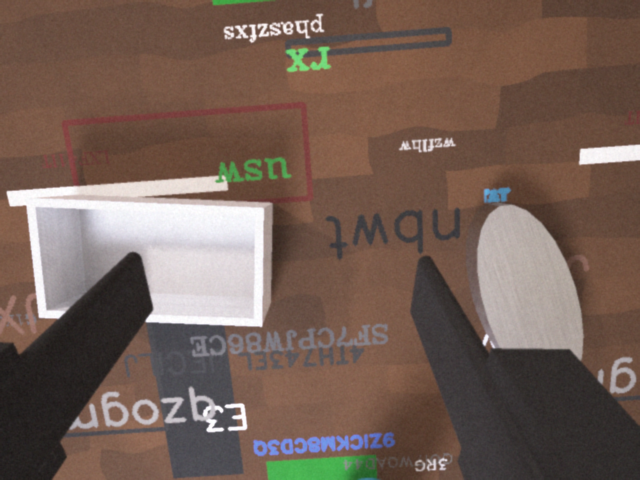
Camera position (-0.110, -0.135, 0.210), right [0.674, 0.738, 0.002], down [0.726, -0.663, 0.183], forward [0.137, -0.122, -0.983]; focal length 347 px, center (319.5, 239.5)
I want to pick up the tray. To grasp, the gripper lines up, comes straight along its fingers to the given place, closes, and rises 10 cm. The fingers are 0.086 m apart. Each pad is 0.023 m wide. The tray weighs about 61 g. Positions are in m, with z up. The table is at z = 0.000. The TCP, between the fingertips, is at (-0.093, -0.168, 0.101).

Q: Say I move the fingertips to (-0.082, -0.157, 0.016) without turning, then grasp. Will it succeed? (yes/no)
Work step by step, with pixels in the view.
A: Open fingertips: (249, 237) and (400, 239)
Their height above the table: 0.016 m
Way in: clear.
The fingers overlap it by 0.023 m from their tips.
Width at the pads: 0.004 m
Once gripped, the pads press on it head-on.
Weight: about 61 g
Center of mass: (166, 254)
The pads can hold that.
Answer: yes

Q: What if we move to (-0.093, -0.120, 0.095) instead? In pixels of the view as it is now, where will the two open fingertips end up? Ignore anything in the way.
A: (256, 182) and (519, 185)

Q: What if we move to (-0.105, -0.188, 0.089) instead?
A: (101, 284) and (339, 287)

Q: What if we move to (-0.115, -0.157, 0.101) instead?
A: (121, 210) and (394, 214)

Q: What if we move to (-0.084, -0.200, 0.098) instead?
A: (109, 356) and (356, 359)

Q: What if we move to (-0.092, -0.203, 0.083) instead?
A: (112, 329) and (332, 331)

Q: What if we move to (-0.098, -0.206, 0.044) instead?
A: (144, 290) and (317, 292)

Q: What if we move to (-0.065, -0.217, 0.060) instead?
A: (165, 365) and (347, 367)

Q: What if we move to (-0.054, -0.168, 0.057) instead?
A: (256, 312) and (440, 314)
